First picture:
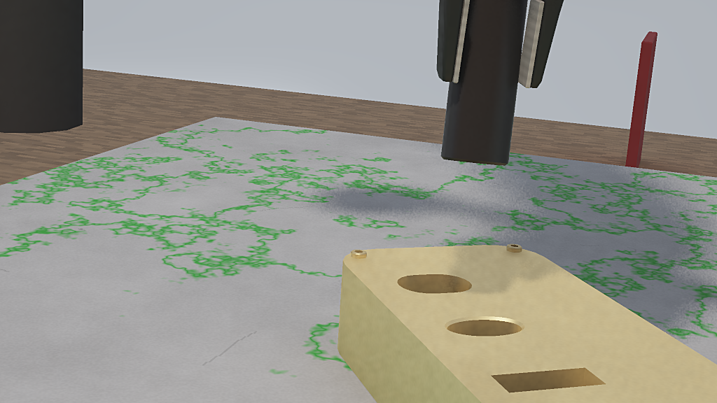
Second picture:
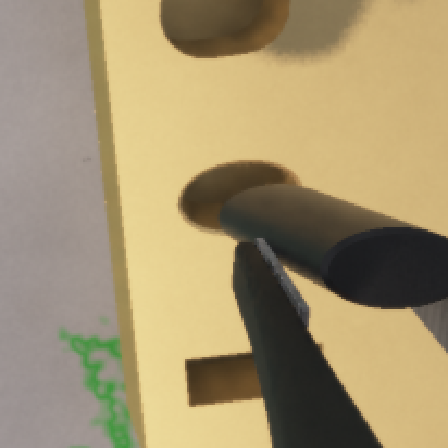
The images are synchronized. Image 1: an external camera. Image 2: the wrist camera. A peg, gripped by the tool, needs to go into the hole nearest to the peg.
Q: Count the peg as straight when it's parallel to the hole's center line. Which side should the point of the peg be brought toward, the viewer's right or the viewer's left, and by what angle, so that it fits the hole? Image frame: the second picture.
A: The viewer's right, 4.1°

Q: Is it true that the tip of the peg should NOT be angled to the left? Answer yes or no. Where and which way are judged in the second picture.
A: yes

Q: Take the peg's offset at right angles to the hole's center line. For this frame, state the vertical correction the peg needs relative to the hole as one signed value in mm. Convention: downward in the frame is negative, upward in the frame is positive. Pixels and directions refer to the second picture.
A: -7.3 mm

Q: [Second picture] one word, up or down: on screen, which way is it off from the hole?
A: up

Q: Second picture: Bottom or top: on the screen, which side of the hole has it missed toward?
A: top

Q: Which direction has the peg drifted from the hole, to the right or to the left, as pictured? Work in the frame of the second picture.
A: It has drifted to the left.

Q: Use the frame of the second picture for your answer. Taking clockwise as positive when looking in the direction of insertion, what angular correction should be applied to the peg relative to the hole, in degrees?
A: -8.2°

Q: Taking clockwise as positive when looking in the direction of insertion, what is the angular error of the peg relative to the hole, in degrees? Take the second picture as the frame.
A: 8.2°

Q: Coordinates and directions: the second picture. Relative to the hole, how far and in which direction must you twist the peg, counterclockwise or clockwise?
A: Twist it 8.2° counterclockwise.

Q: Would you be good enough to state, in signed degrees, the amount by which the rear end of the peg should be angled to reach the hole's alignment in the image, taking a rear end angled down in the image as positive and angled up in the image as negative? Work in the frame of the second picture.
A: +8.8°

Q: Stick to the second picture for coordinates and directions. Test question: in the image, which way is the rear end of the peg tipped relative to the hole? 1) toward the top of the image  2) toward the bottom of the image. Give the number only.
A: 1
